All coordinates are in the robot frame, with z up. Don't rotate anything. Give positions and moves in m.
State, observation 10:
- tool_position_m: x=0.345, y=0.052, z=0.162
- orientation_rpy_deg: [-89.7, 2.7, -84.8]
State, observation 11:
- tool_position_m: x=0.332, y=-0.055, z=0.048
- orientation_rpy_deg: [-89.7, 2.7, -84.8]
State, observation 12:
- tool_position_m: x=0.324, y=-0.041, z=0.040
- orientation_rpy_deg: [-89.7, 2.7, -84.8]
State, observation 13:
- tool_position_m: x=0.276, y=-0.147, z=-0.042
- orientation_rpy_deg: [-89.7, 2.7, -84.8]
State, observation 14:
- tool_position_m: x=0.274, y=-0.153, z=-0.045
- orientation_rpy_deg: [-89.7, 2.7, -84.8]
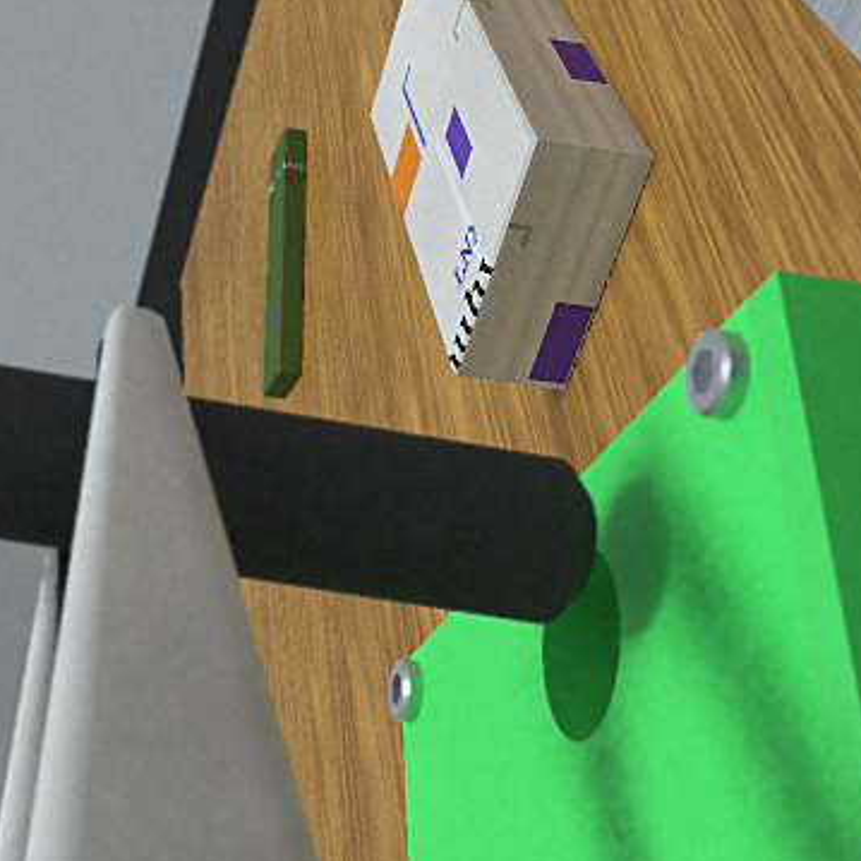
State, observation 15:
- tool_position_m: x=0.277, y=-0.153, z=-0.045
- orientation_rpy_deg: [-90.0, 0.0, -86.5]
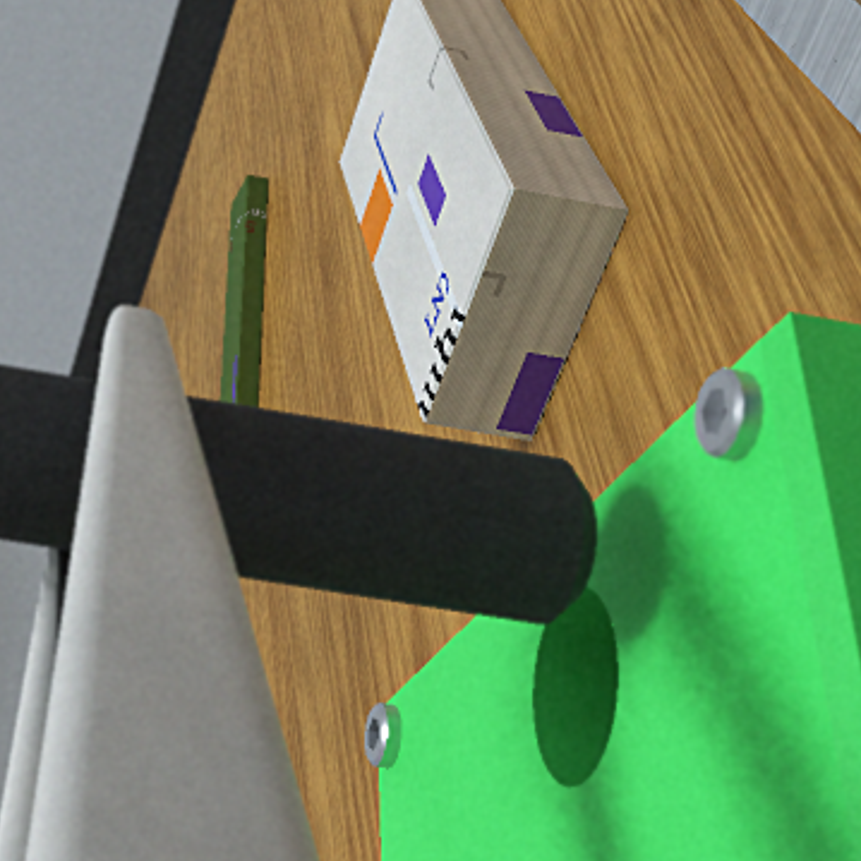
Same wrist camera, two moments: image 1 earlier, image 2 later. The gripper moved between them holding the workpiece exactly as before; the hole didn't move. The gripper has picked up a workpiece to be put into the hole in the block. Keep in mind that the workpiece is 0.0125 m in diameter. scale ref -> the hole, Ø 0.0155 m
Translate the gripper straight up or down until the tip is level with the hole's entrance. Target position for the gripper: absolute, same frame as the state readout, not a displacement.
x=0.277, y=-0.153, z=-0.050
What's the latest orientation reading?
[-90.0, 0.0, -86.5]
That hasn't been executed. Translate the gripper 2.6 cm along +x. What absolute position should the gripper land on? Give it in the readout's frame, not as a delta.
x=0.303, y=-0.153, z=-0.045
